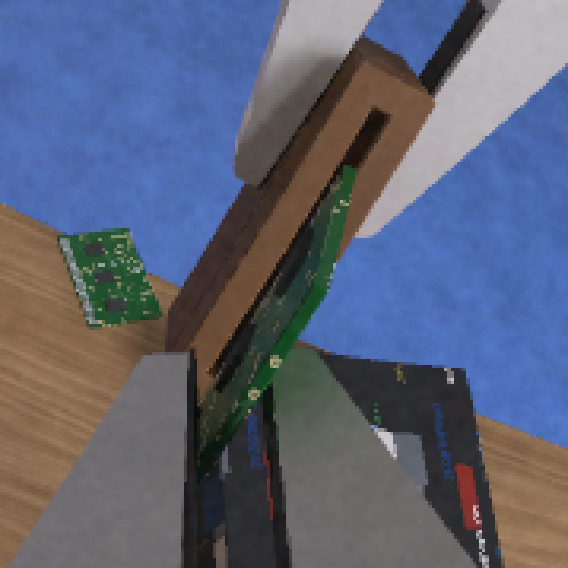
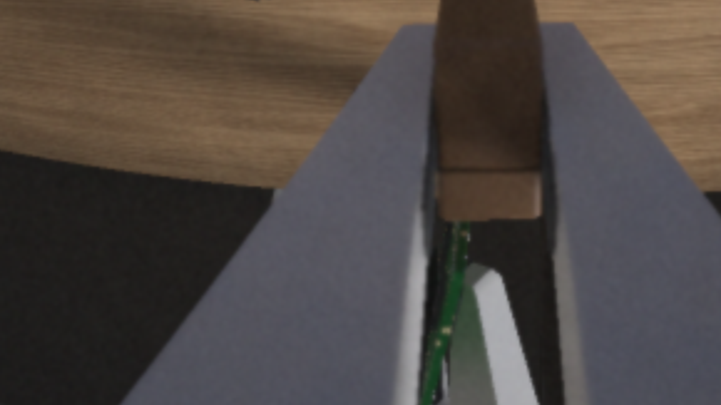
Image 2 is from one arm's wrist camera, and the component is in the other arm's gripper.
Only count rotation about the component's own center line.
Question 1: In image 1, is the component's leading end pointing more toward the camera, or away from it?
away

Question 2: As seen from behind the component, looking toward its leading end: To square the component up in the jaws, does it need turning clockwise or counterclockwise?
counterclockwise

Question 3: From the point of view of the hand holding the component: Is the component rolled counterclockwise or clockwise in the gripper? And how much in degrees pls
30° clockwise
